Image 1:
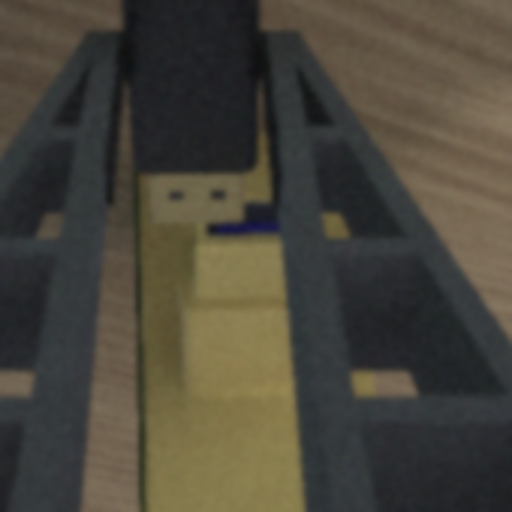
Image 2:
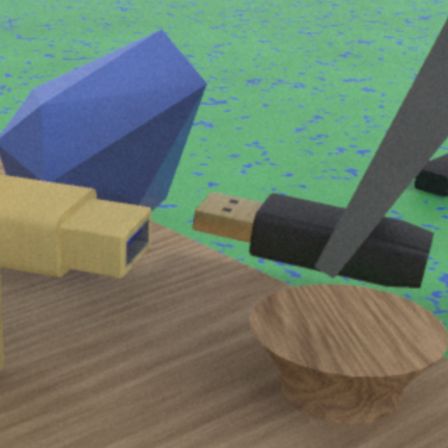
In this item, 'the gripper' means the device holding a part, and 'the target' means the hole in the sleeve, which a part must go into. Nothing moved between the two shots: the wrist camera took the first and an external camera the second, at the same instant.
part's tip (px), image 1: [197, 210]
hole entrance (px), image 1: [252, 218]
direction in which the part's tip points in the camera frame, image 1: [0.02, 0.70, 0.71]
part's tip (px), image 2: [201, 210]
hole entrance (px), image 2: [137, 242]
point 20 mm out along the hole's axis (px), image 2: [234, 258]
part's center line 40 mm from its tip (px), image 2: [401, 254]
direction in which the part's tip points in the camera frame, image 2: [-0.94, -0.23, 0.24]
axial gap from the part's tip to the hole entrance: 11 mm
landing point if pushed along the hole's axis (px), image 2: [151, 202]
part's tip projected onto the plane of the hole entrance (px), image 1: [198, 255]

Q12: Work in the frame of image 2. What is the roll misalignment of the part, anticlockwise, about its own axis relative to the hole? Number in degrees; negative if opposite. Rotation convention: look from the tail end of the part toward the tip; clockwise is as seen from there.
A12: -2.3

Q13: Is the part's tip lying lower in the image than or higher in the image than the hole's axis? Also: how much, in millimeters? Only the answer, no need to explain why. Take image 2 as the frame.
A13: higher, 8 mm

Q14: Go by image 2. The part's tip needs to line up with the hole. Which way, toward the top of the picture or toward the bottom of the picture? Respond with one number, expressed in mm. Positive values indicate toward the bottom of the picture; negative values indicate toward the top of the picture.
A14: 8

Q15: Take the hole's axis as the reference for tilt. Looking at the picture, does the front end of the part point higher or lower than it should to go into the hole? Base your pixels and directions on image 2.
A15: higher

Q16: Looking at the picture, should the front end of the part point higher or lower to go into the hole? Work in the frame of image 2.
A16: lower

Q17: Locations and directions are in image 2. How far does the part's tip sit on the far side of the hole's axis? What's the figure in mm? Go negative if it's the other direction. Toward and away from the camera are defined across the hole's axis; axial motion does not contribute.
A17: 5

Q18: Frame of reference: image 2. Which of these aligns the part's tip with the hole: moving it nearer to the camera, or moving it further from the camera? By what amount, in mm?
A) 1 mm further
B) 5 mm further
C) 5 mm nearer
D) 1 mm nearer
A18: C
